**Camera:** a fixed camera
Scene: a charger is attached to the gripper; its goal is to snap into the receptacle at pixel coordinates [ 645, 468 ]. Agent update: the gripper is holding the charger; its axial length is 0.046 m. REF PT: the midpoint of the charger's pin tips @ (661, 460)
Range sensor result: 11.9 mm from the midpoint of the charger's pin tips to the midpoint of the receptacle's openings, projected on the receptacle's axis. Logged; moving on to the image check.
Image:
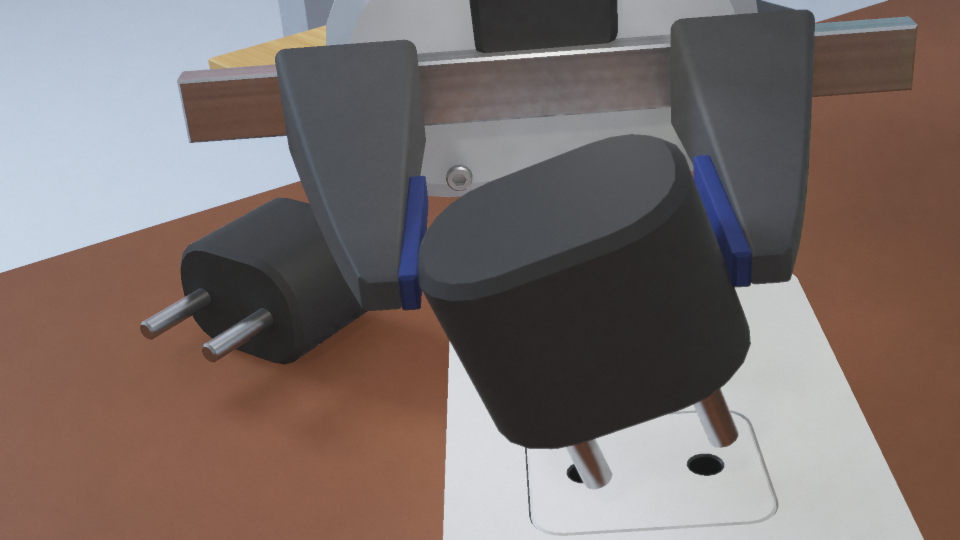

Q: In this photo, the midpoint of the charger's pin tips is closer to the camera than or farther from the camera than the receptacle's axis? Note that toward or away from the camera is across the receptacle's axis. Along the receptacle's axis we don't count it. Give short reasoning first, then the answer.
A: Tip at (661, 460), receptacle at (645, 468)
Gap along the axis ≈ 11.9 mm
Pushed straight in, it lands at (662, 525)
Its miss has a component of 56.6 px closer to the camera
Scale that way ≈ 4.09 px/mm
Offset = 56.6 / 4.09 = 13.8 mm
Final answer: closer
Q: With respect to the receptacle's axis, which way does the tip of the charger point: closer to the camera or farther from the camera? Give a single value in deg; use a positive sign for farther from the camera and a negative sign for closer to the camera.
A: 7
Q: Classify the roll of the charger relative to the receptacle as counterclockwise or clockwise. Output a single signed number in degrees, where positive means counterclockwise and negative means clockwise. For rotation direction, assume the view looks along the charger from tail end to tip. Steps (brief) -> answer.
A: Across its tip, its midline runs from (585, 484) to (738, 434)
Matched to the receptacle, that would run from (585, 484) to (738, 434)
So it's rolled about 0°
Final answer: 0
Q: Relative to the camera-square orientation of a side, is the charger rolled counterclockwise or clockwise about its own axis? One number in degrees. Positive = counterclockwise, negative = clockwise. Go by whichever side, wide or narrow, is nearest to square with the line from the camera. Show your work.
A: Across its tip, its midline runs from (585, 484) to (738, 434)
Square to the camera, that would run from (587, 492) to (735, 427)
So it's rolled about 8° clockwise
Final answer: -8
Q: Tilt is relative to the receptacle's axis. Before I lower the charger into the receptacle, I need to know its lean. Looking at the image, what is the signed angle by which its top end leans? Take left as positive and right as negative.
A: 18°
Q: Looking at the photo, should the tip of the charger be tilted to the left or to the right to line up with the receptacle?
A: To the left.
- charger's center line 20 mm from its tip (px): (614, 357)
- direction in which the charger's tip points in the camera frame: [0.39, 0.77, 0.50]
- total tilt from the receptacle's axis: 19 degrees
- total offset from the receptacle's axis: 14.0 mm
